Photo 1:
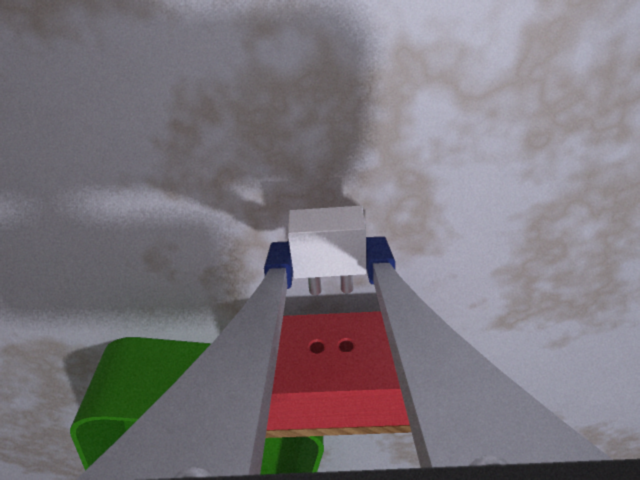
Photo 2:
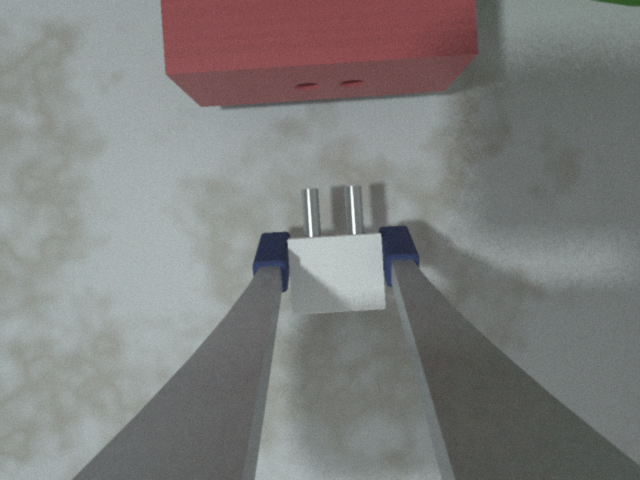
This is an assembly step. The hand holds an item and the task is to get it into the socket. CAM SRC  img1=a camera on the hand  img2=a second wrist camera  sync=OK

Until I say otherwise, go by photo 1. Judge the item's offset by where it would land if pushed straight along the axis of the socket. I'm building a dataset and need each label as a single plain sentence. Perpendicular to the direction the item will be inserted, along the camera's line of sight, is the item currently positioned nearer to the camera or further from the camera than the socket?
It is positioned further from the camera.
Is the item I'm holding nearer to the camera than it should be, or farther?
It's farther than it should be.
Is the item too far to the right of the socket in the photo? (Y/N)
Y
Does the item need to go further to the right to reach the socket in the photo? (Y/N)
N
